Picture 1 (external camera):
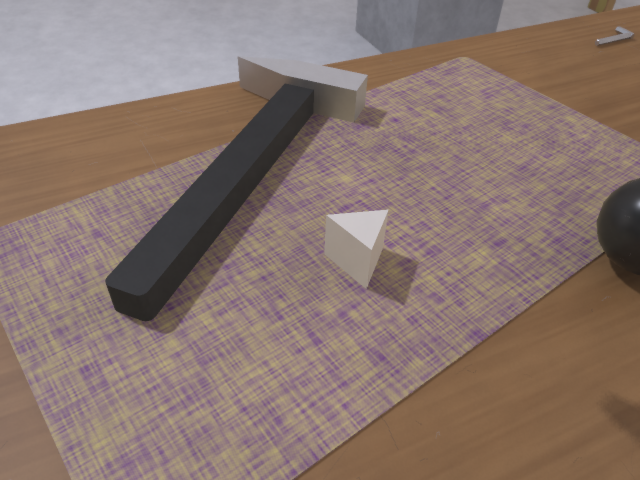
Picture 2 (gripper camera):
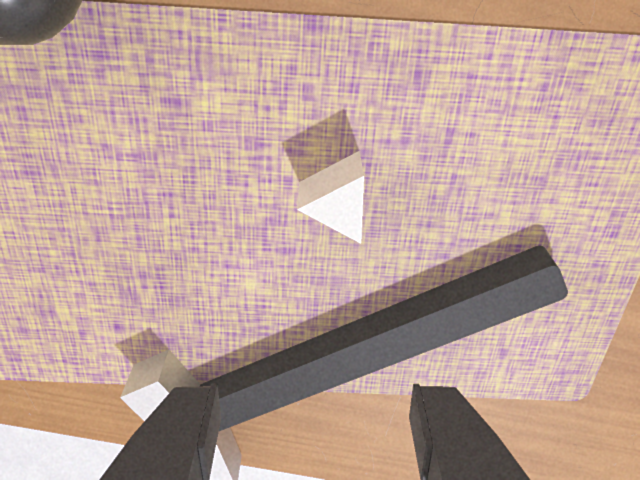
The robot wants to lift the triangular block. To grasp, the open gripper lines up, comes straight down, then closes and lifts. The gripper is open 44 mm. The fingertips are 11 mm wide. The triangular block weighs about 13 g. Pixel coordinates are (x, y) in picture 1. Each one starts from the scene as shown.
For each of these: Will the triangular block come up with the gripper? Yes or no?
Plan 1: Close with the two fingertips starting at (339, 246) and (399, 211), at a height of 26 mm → Yes
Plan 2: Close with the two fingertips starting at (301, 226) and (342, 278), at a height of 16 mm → No
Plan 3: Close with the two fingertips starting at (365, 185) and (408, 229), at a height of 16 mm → No
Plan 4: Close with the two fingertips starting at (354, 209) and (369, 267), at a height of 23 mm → Yes
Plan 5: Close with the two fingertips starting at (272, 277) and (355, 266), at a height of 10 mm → No
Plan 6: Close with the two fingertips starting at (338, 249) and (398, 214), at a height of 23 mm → Yes
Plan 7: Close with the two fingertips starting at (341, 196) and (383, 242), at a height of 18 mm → No
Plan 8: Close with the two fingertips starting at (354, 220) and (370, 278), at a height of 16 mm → Yes
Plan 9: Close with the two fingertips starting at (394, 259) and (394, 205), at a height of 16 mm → No
